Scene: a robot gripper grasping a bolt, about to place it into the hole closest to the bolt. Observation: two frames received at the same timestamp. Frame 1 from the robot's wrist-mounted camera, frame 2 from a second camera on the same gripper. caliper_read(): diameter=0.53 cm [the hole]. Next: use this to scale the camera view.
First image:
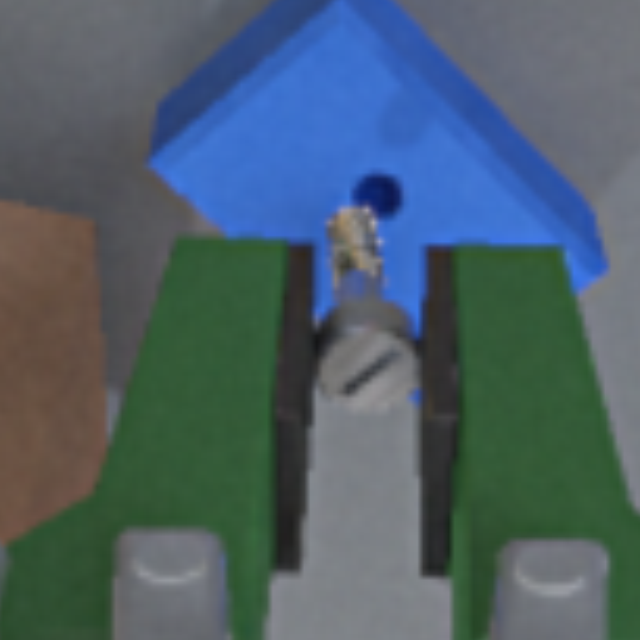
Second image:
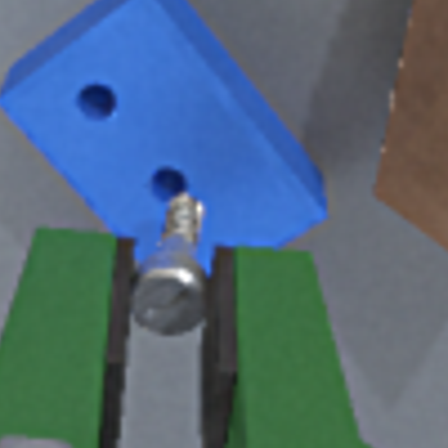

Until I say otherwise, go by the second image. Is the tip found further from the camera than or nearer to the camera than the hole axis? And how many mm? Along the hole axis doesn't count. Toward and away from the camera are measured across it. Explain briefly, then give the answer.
The second image: tip at (185, 210), hole at (168, 186)
The first image: tip at (351, 227), hole at (377, 197)
Let g be the gap along the axis, d the offset away from the second image's camera, and s the offset to the right in the second image
s ≈ 2.7 mm
In the second image it looks 3.0 mm out along the axis: 0.45 g + 0.89 d - 0.02 s = 3.0
In the first image it looks 2.8 mm out along the axis: 0.48 g - 0.87 d - 0.06 s = 2.8
Solving: g = 6.5 mm, d = 0.2 mm
So: Further, 0.2 mm

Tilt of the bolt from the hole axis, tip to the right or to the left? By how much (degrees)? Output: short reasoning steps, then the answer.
Tip at (185, 210)
20 mm back along its center line: (171, 284)
If it were straight, that would be at (178, 287)
The difference has a component of 7.5 px to the left
At about 8.16 px/mm, that's 7.5 / 8.16 = 0.9 mm
Its back end leans asin(0.9 / 20) = 3° that way, so its tip points to the right
So: Right, 3°

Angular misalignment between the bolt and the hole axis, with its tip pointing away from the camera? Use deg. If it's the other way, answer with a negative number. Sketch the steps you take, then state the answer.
If it were straight, the bolt would be seen about 28° from end-on
It's seen about 27° from end-on
Its back end leans 28 - 27 = 1° nearer to the camera, so its tip points further from the camera
So: 1

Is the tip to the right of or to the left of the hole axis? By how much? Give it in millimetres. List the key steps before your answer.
Tip at (185, 210), hole at (168, 186)
Gap along the axis ≈ 6.4 mm
Pushed straight in, it lands at (187, 189)
Its miss has a component of 19.5 px to the right
Scale that way ≈ 7.13 px/mm
Offset = 19.5 / 7.13 = 2.7 mm
So: Right, 2.7 mm

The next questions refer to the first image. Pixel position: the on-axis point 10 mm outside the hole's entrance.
(380, 247)

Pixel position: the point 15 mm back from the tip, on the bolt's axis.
(361, 310)

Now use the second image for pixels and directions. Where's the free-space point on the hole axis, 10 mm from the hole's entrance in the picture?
(164, 220)

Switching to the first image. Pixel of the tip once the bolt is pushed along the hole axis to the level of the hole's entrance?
(350, 196)

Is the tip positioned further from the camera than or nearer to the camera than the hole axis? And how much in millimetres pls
Nearer, 0.3 mm

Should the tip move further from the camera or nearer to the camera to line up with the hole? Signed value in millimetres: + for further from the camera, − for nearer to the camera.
0.3
